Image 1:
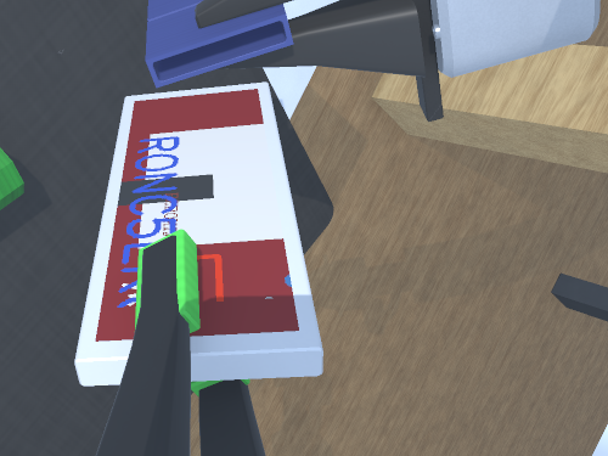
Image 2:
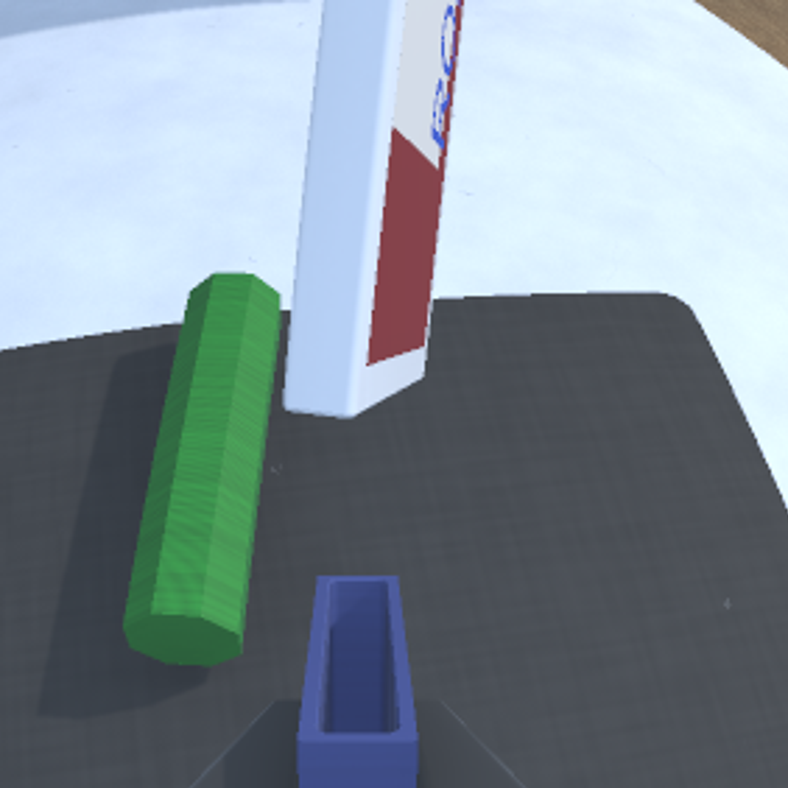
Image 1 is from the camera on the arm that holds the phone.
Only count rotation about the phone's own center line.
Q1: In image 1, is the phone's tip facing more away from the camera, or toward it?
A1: Away
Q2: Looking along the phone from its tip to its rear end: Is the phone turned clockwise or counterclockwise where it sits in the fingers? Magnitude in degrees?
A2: Counterclockwise, 27 deg
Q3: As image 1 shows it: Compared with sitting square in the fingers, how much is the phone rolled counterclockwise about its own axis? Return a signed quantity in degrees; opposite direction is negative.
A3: -27
